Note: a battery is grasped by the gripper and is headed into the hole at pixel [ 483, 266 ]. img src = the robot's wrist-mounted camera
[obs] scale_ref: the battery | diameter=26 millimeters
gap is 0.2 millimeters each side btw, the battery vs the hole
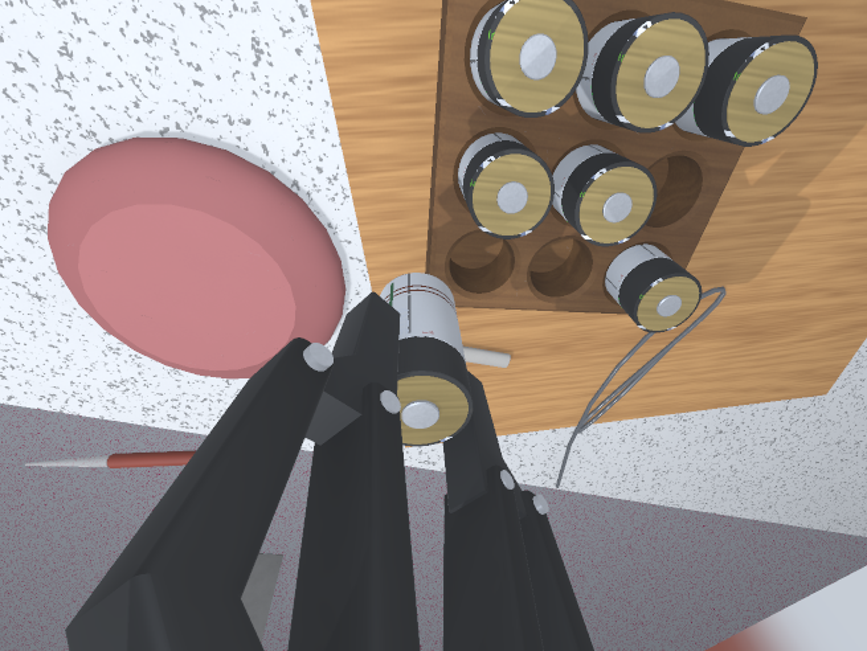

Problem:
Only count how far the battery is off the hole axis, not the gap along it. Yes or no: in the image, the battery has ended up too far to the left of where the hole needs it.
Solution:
Yes
